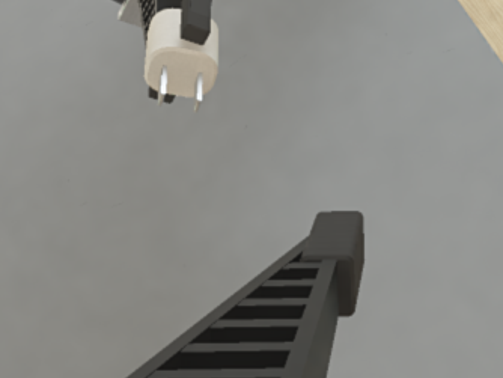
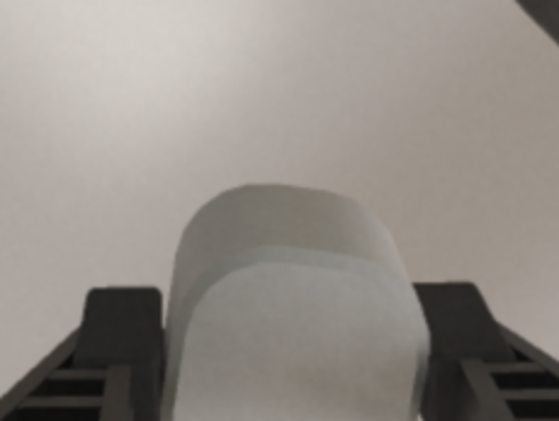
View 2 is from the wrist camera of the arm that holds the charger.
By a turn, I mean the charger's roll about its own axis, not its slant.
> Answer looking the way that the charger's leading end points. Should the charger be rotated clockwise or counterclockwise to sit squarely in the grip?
counterclockwise
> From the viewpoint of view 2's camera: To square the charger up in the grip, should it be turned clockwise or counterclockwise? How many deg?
counterclockwise, 9.2°
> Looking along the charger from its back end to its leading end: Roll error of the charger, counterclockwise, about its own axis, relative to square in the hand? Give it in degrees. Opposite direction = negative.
-9.2
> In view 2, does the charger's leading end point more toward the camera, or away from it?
away
